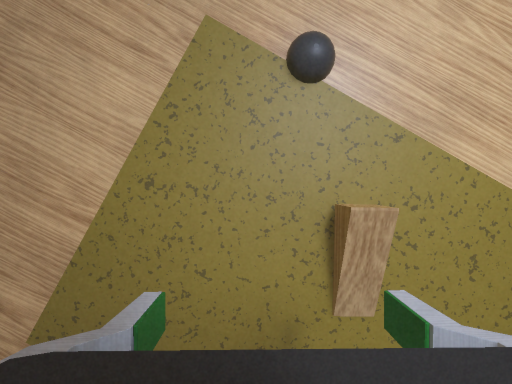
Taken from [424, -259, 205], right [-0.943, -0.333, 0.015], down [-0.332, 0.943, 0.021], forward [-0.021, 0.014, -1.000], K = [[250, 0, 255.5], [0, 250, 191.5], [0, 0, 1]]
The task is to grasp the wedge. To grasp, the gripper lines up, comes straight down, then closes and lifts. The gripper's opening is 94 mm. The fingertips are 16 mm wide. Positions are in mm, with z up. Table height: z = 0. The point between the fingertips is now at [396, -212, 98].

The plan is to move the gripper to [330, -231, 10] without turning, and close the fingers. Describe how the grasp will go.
It's held firmly, and lifts cleanly.

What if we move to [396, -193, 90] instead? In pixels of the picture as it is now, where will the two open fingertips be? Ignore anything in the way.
[158, 340] and [360, 338]

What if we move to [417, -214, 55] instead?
[159, 260] and [315, 260]

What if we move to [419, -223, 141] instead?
[35, 327] and [403, 324]
